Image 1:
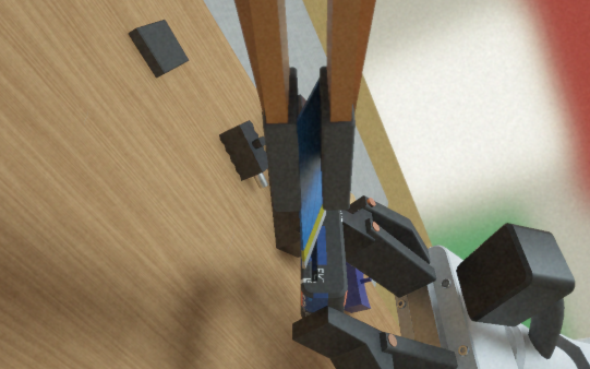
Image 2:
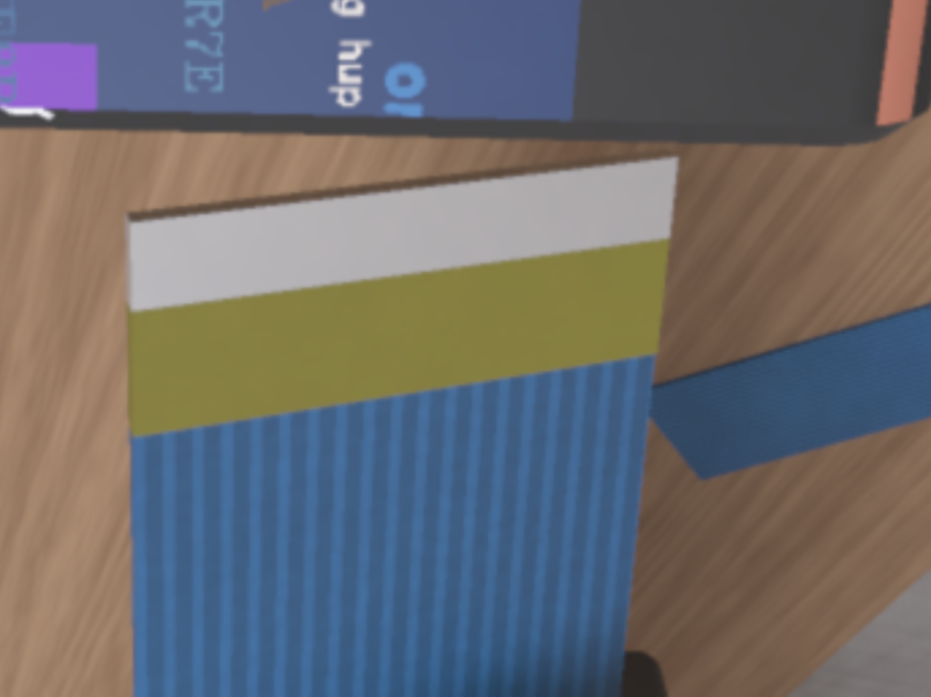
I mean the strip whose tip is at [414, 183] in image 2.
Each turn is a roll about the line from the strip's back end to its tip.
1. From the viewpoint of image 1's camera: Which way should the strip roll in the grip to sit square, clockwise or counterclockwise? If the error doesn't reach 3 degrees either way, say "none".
counterclockwise
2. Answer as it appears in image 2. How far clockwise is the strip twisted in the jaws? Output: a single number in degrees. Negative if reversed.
-18
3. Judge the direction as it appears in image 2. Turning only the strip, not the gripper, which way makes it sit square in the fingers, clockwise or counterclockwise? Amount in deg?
clockwise, 18 degrees
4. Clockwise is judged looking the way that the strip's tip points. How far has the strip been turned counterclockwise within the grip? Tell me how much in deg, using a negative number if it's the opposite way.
-18
